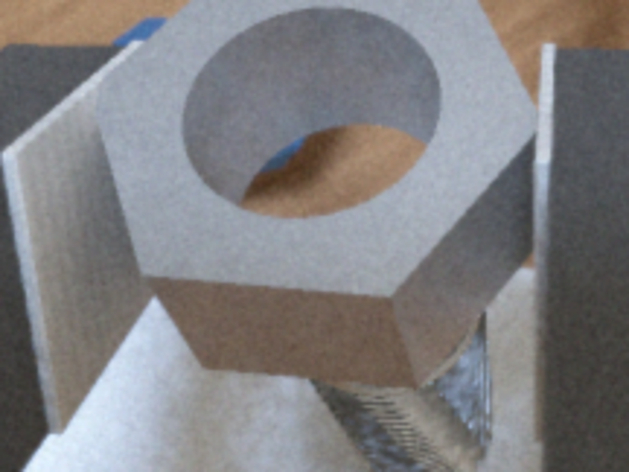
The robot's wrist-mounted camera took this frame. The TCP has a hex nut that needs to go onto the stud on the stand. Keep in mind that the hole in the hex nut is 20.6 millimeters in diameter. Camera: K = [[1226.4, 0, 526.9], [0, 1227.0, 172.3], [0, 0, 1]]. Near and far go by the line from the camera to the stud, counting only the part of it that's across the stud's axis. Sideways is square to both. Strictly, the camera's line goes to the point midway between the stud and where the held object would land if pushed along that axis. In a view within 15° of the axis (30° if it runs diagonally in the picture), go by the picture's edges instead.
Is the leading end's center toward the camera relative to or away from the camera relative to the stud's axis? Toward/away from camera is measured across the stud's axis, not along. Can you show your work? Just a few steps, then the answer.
Leading end at (348, 216), stud at (381, 294)
Gap along the axis ≈ 7.1 mm
Pushed straight on, it lands at (357, 243)
Its miss has a component of 55.8 px away from the camera
Scale that way ≈ 9.89 px/mm
Offset = 55.8 / 9.89 = 5.6 mm
So: Away
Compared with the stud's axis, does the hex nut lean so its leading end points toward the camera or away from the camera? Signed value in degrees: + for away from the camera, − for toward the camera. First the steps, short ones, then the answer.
Leading end at (348, 216)
10 mm back along its center line: (328, 155)
If it were straight, that would be at (333, 173)
The difference has a component of 19.8 px away from the camera
At about 10.88 px/mm, that's 19.8 / 10.88 = 1.8 mm
Its tail end leans asin(1.8 / 10) = 10° that way, so its leading end points toward the camera
So: -10
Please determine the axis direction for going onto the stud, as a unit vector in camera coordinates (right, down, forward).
[-0.01, 0.39, 0.92]
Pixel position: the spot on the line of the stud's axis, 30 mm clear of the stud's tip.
(340, 168)
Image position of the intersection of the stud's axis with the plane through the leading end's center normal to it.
(373, 270)
